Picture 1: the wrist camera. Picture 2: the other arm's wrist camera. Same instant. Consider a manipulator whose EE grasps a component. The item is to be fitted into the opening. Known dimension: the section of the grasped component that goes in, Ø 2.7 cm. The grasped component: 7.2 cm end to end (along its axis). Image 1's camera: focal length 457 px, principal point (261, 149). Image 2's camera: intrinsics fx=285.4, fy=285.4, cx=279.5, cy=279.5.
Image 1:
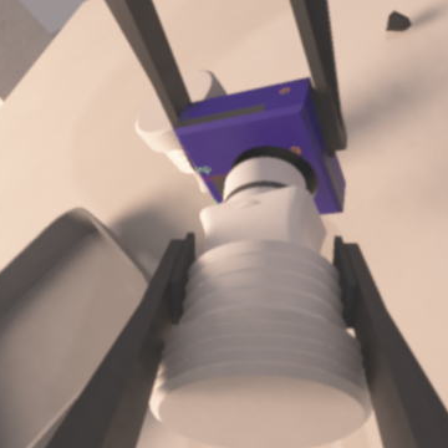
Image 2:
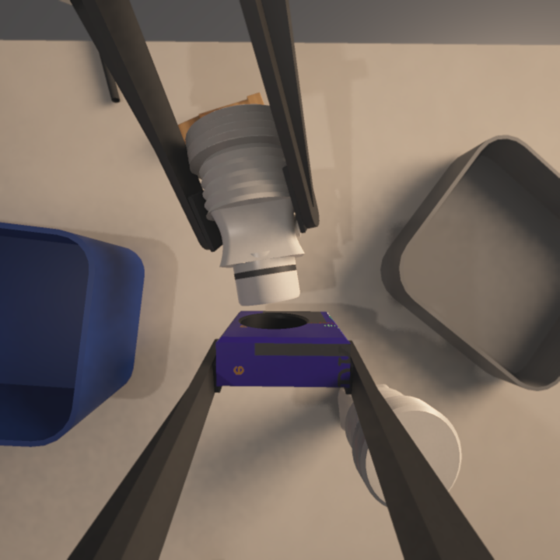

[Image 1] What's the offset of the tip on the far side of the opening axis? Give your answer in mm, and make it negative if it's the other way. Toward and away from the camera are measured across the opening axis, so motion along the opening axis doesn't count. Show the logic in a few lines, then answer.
Image 1: tip at (265, 185), opening at (273, 180)
Image 2: tip at (269, 300), opening at (273, 319)
Let g be the gap along the axis, d the offset away from image 1's camera, and s the offset to the right in image 1
s ≈ -2.4 mm
In image 1 it looks 2.4 mm out along the axis: 0.71 g + 0.7 d + 0.01 s = 2.4
In image 2 it looks 8.4 mm out along the axis: 0.97 g + 0.2 d + 0.12 s = 8.4
Solving: g = 10.4 mm, d = -7.1 mm
Answer: -7.1
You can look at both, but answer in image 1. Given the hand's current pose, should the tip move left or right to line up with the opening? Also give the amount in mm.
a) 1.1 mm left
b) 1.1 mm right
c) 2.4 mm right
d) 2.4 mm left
c
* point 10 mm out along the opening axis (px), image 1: (268, 200)
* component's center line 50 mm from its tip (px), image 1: (262, 325)
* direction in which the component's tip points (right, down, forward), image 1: [0.02, -0.66, 0.75]
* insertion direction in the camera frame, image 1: [0.20, -0.64, 0.74]
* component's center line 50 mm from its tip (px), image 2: (251, 186)
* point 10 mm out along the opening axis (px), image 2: (273, 298)
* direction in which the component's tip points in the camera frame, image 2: [0.15, 0.99, 0.02]
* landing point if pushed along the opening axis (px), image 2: (269, 323)
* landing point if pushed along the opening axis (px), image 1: (271, 165)
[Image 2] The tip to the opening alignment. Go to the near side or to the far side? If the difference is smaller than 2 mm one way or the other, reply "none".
far side
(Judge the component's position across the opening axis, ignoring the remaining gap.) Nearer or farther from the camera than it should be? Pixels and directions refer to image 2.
nearer
